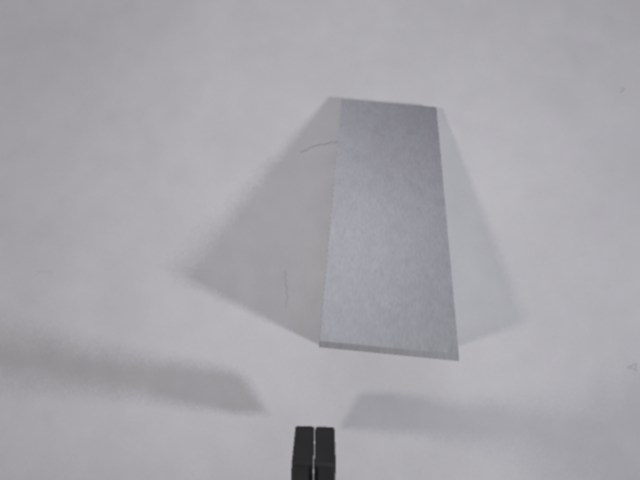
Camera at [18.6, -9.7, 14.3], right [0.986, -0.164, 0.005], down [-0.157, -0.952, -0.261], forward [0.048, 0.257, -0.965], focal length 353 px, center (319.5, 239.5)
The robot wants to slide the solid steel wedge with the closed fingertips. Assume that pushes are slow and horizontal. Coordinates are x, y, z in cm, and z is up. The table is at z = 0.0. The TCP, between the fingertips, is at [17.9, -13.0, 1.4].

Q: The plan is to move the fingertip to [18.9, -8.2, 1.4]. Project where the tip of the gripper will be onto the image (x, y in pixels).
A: [321, 291]

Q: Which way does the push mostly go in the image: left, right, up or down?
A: up

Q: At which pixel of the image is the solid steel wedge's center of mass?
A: [384, 244]

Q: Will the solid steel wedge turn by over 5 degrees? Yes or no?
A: Yes
